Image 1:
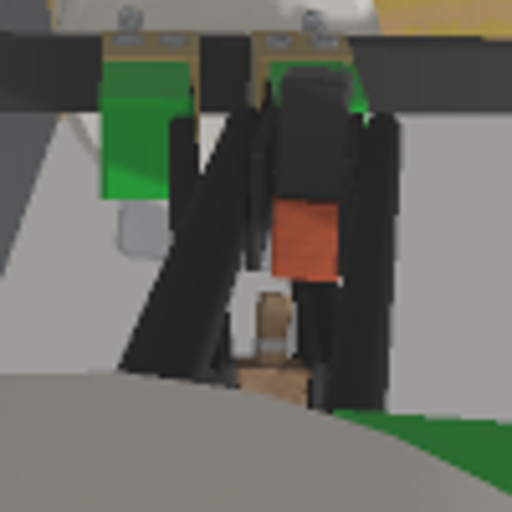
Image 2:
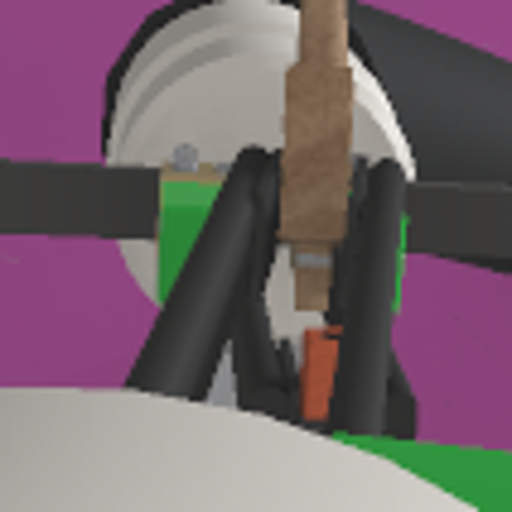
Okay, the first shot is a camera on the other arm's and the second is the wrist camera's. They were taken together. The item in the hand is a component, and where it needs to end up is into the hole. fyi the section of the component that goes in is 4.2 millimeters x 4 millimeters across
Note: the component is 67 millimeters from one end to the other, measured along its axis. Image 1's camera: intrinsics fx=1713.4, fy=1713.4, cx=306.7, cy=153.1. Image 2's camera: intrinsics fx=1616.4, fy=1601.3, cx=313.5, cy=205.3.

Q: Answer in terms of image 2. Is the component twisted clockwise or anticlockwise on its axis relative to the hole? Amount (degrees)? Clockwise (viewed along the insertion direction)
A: Can't tell exactly from this view: somewhere between 47 degrees clockwise and 18 degrees anticlockwise. I'd look again from closer, or from another side.

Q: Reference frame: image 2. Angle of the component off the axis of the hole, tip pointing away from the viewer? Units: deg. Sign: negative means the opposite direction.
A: -14

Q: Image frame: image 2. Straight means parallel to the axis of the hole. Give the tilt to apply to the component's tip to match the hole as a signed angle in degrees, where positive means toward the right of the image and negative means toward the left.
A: -2°

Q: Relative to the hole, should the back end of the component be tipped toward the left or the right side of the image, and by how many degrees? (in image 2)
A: Toward the right side, 2 degrees

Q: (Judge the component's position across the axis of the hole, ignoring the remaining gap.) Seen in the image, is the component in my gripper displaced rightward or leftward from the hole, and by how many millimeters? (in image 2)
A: Leftward, 3.6 mm

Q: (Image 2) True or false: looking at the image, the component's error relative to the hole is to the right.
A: False
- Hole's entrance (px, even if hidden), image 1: [306, 270]
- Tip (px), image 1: [275, 293]
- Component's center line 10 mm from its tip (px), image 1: [269, 377]
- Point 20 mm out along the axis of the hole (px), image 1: [298, 427]
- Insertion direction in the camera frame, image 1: [0.05, -0.97, -0.23]
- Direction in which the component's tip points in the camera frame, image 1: [0.07, -1.00, 0.01]
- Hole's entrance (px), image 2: [339, 336]
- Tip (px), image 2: [311, 310]
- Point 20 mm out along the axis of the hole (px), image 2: [351, 174]
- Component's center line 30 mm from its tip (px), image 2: [321, 67]
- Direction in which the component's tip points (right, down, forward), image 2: [-0.04, 1.00, -0.08]
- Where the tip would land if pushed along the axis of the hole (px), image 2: [309, 334]
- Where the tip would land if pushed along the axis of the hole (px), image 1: [276, 269]

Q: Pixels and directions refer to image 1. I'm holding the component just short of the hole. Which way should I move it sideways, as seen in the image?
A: Right.
